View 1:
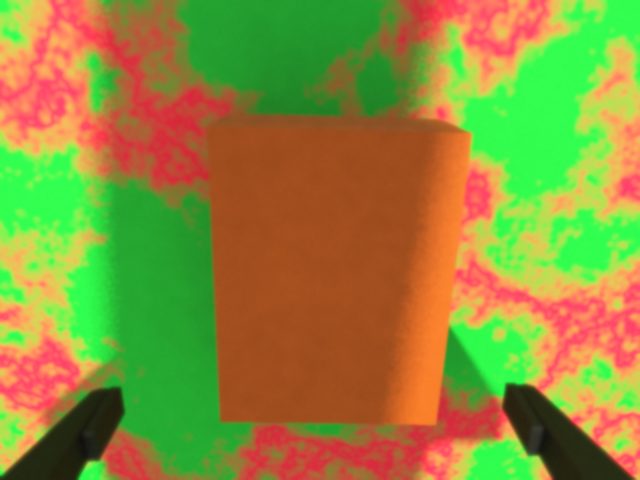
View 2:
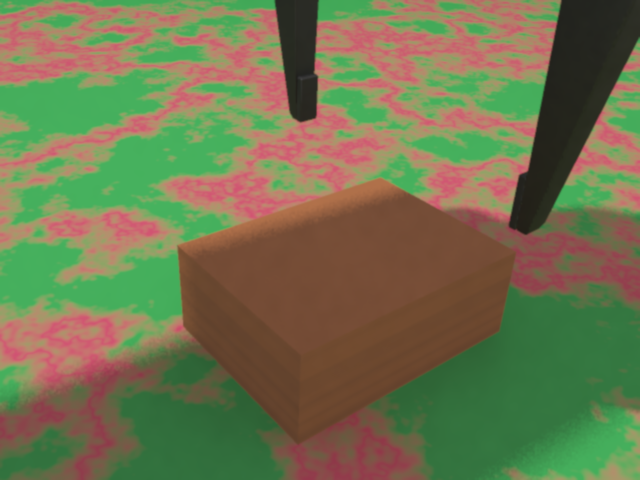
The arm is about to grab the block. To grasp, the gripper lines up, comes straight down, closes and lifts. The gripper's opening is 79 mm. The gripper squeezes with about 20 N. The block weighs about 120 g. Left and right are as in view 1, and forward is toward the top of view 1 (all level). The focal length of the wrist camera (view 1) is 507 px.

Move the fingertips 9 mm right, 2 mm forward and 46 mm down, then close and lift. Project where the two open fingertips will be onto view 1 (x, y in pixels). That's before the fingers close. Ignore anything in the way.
(208, 293) and (477, 291)

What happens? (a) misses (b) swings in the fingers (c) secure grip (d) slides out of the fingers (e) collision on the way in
c
